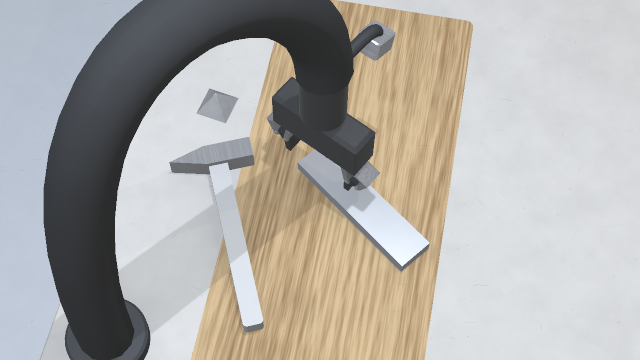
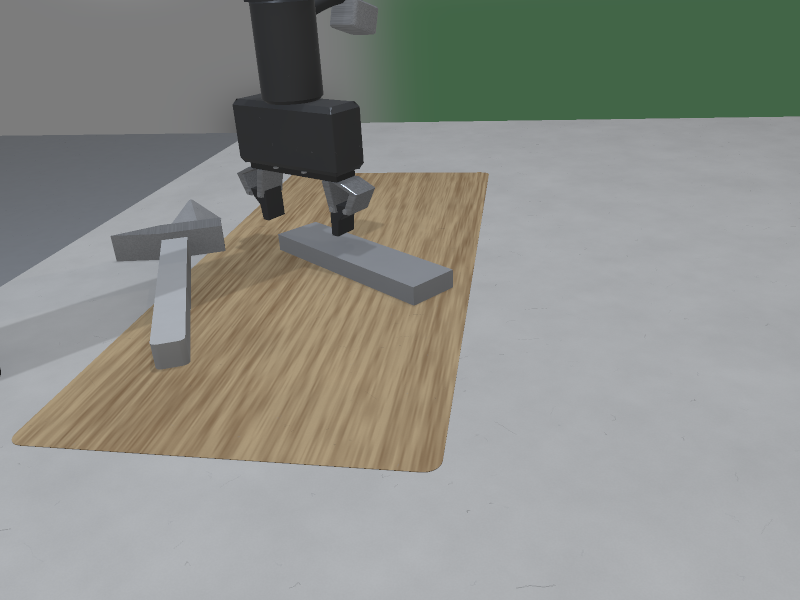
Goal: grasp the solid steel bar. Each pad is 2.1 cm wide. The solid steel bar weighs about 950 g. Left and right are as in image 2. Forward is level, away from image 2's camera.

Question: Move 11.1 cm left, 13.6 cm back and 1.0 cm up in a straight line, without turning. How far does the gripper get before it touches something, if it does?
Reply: All the way
